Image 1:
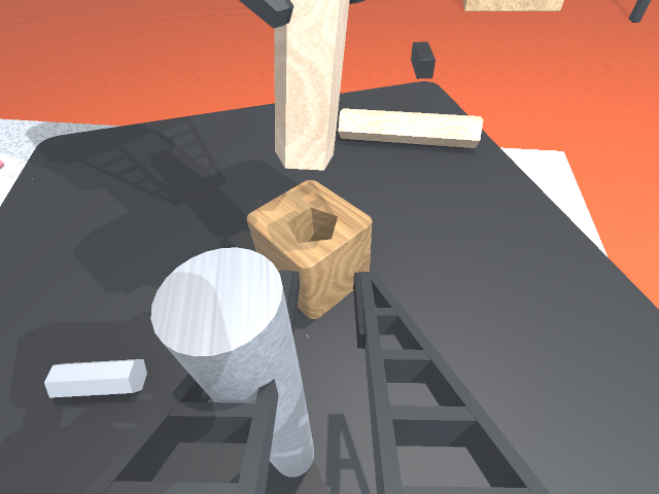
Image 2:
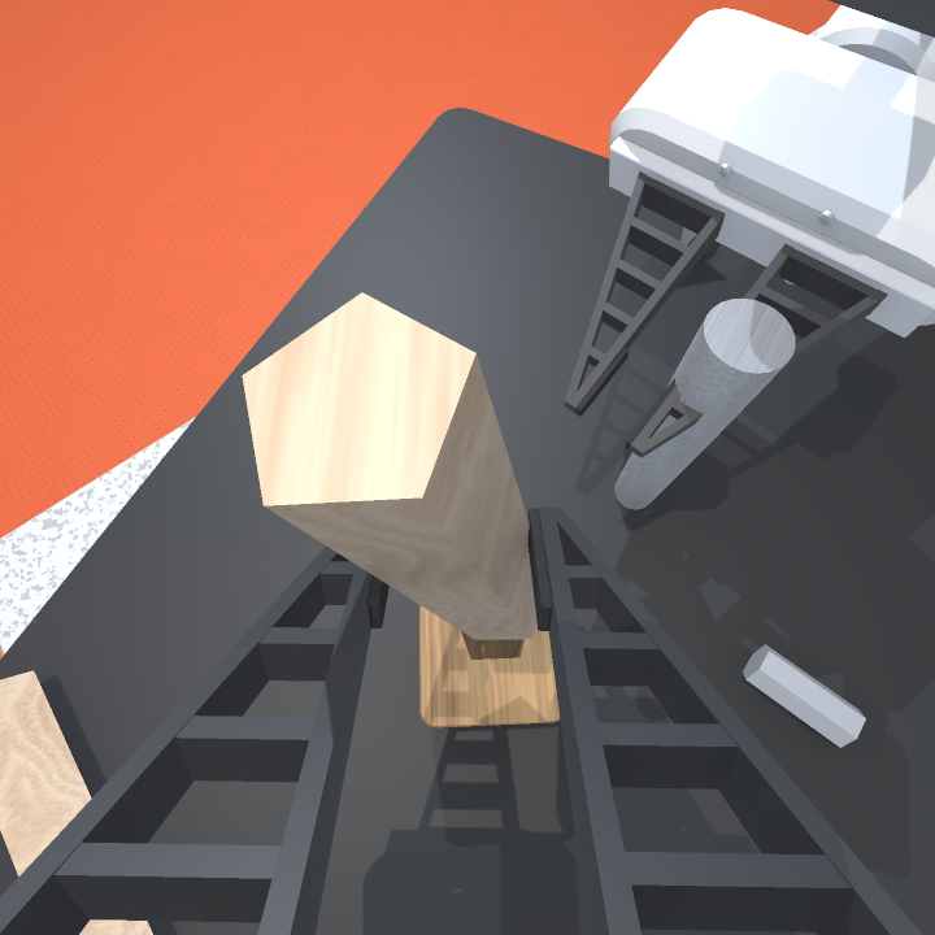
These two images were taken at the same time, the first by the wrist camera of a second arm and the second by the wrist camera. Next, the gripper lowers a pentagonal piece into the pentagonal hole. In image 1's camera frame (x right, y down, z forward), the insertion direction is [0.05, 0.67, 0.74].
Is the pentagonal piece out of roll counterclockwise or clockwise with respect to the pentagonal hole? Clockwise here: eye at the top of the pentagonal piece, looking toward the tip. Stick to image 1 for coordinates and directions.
clockwise

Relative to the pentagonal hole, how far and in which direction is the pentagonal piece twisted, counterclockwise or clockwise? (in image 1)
It's twisted 3° clockwise.

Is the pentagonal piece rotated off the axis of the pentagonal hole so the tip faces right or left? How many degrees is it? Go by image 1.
left, 9°

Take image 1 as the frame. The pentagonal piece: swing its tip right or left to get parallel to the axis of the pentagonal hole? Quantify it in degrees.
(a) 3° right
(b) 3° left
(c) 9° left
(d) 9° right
d

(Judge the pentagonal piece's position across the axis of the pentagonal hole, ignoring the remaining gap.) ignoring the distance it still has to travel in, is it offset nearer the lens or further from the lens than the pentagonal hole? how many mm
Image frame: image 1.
nearer the lens, 0.9 mm

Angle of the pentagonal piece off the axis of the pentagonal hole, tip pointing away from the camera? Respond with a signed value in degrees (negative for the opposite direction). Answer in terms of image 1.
-7
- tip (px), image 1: (304, 157)
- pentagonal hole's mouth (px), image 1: (313, 225)
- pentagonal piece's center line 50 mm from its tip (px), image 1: (311, 24)
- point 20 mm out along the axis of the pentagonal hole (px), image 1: (309, 195)
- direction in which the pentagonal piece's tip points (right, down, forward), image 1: [-0.09, 0.76, 0.64]
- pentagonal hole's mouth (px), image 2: (493, 624)
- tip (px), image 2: (502, 599)
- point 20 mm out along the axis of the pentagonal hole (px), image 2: (496, 614)
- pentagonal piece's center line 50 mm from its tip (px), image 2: (470, 556)
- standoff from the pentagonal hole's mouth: 42.3 mm
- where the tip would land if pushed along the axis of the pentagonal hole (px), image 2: (495, 622)
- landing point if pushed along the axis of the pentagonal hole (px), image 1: (312, 226)
